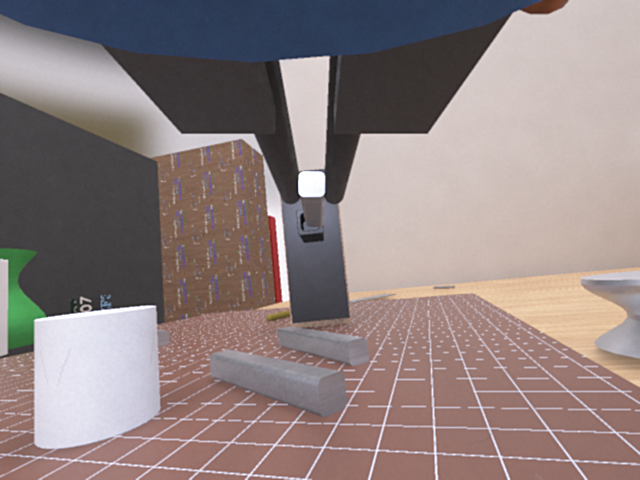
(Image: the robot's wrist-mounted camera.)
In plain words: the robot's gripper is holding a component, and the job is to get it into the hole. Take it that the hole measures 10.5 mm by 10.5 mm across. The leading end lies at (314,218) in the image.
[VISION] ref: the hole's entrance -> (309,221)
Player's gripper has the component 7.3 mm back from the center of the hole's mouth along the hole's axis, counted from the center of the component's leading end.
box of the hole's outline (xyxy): [300, 211, 319, 231]
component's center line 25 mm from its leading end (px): (313,208)
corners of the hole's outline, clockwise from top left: (300,213), (317,211), (319,229), (301,231)
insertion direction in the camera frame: [0.02, 0.12, 0.99]
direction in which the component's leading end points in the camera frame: [0.00, 0.15, 0.99]
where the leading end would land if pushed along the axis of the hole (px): (314,220)
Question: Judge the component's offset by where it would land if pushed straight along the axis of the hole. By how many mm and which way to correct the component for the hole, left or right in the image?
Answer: 3 mm left
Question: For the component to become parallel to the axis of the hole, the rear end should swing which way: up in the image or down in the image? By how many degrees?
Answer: down, 2°
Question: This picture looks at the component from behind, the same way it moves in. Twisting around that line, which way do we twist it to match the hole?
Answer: Counterclockwise.
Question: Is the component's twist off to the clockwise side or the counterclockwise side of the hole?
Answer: clockwise
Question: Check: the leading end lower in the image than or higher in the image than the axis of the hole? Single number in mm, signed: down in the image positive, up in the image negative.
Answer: -1
